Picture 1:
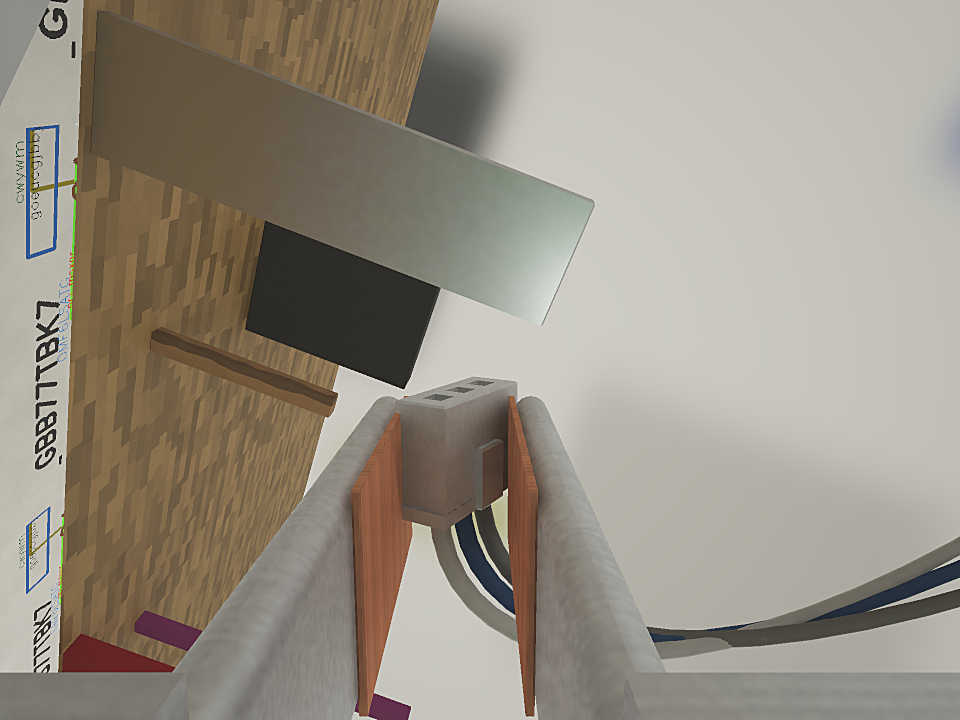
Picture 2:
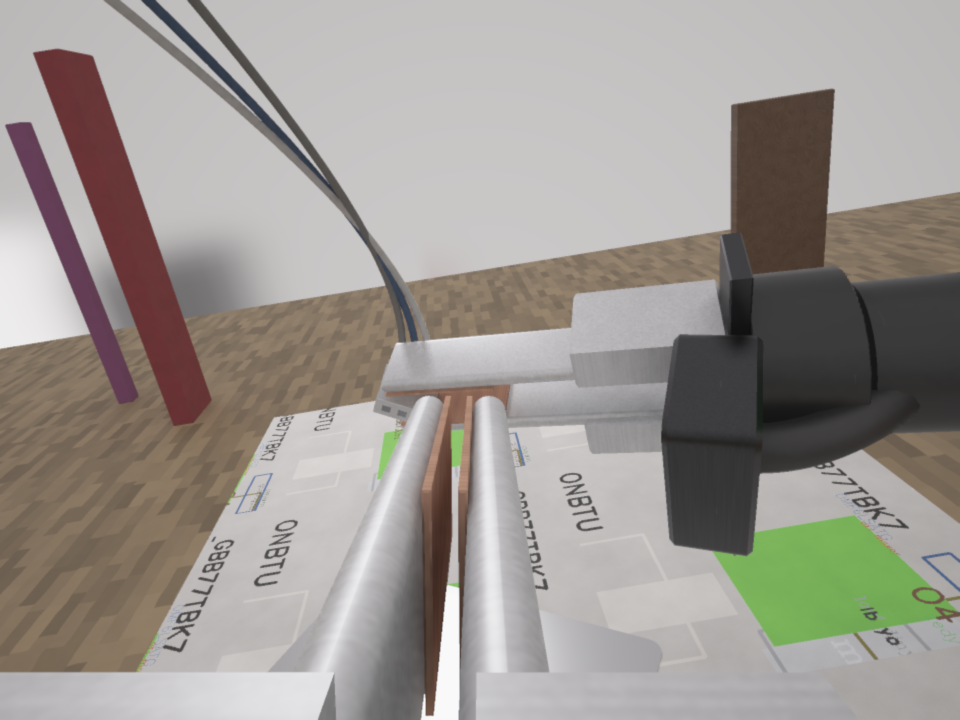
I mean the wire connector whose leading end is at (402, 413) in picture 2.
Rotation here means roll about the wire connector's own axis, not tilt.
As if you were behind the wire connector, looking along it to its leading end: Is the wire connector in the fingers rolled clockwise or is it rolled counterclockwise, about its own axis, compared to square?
Counterclockwise
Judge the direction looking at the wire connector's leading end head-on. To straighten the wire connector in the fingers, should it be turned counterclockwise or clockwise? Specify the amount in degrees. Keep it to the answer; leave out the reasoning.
31 degrees counterclockwise
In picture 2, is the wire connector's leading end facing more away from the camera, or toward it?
Toward
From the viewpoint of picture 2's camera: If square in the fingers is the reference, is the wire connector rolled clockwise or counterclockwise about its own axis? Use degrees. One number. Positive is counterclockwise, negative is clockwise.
-31
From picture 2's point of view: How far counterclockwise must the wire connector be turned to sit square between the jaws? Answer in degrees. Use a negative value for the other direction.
+31
